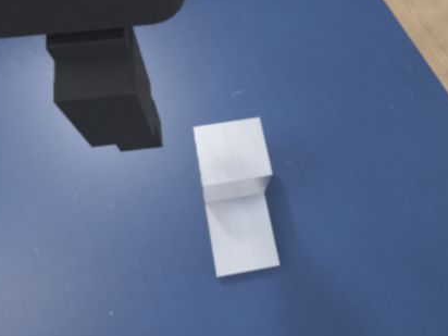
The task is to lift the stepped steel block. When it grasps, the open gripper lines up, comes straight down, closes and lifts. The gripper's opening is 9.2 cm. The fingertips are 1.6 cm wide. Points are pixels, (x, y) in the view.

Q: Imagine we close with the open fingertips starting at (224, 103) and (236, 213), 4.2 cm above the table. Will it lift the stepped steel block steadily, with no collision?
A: Yes.
